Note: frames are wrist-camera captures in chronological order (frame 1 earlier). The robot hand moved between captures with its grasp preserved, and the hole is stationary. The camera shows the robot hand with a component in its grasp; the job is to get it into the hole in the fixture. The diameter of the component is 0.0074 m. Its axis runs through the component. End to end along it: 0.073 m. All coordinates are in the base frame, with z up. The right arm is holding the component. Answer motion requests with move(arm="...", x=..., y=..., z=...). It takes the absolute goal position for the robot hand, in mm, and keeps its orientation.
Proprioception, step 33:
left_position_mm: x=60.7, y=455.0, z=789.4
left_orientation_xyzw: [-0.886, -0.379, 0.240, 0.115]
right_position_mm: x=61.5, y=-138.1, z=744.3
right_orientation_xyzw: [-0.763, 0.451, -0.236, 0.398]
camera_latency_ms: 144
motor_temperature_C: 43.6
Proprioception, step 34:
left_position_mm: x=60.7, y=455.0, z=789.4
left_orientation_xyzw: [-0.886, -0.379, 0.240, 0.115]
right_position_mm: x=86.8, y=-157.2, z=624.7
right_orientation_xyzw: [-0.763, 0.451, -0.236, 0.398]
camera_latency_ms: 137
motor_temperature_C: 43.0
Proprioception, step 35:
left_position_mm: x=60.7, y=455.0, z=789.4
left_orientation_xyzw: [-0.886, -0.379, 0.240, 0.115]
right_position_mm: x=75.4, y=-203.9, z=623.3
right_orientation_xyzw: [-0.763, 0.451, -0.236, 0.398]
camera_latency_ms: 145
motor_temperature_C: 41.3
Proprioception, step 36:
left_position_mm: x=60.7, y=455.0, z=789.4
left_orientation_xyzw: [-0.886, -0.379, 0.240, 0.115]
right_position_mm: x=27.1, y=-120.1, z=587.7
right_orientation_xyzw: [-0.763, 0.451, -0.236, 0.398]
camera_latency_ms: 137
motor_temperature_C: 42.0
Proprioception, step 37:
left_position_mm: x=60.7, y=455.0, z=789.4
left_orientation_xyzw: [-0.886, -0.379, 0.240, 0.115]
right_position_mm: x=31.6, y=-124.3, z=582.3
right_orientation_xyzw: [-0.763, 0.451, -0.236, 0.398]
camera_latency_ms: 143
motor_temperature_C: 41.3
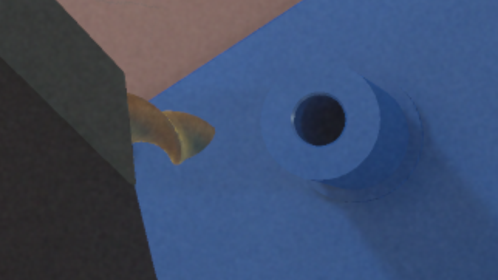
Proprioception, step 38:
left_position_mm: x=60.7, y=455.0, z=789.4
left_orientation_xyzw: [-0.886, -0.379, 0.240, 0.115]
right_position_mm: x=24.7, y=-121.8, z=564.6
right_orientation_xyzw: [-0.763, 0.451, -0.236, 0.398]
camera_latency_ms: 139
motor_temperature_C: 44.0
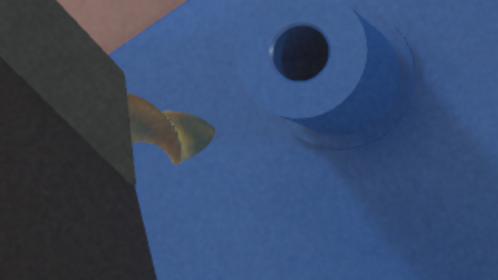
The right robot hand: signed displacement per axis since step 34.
x=-62.1, y=35.4, z=-60.1
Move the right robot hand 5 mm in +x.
move(arm="right", x=29.7, y=-121.8, z=564.6)
